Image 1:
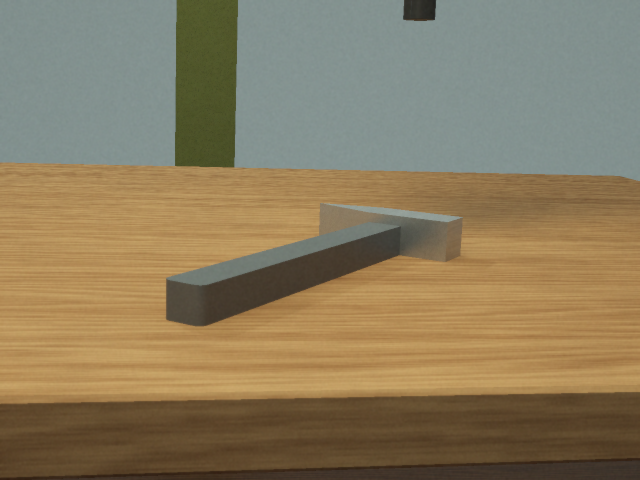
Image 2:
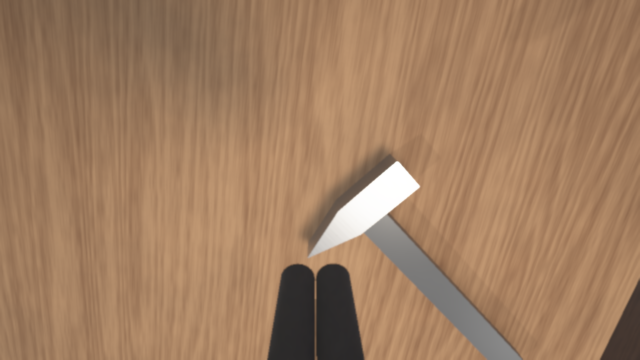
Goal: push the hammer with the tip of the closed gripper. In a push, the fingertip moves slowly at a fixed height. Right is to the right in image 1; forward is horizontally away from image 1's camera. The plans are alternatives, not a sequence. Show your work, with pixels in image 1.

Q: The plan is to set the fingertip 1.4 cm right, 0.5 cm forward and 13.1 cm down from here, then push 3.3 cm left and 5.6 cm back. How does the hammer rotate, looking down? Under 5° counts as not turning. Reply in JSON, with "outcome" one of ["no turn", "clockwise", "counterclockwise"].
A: Center of mass: (387, 235)
Path: (427, 220) to (385, 234)
Looking along the push, its line passes 0.1 cm right of the center of mass.
That leaves almost no lever to turn it.
Answer: {"outcome": "no turn"}

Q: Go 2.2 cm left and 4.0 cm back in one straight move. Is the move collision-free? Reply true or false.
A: Path of the gripper's tip: (418, 19) to (389, 14)
Height above the table: 14.3 cm to 14.3 cm
Nothing is in the way.
Answer: true
